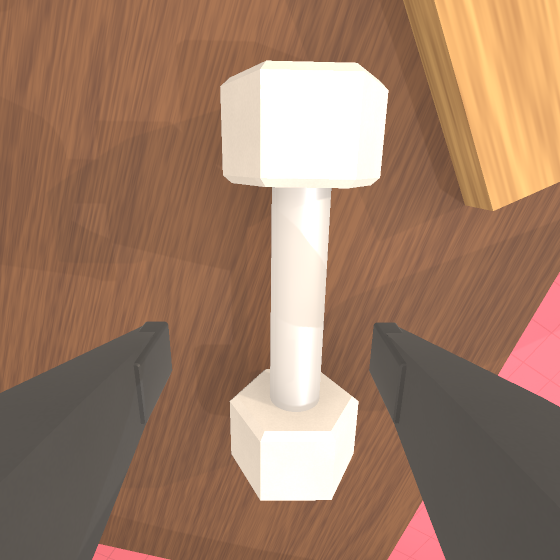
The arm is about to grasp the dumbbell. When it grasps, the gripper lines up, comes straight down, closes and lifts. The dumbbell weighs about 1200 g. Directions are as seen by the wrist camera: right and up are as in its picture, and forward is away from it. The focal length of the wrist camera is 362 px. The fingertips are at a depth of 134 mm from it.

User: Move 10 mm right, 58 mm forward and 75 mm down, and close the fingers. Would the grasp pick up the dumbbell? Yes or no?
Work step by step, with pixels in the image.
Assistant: Open fingertips: (221, 468) and (361, 468)
Their height above the table: 26 mm
Way in: clear.
The fingers overlap it by 27 mm from their tips.
They meet a corner or a slope.
That's too steep for friction to hold.
Answer: No

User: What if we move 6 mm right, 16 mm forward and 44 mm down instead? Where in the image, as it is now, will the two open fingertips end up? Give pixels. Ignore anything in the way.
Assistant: (197, 447) and (375, 446)

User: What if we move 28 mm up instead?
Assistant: (170, 270) and (371, 271)

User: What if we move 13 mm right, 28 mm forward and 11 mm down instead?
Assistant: (219, 360) and (385, 360)

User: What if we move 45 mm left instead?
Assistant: (49, 347) and (250, 347)

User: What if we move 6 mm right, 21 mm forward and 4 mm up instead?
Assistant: (198, 328) and (371, 329)

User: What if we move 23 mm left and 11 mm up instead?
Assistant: (107, 317) and (308, 318)

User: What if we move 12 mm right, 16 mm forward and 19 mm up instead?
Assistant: (212, 293) and (391, 294)
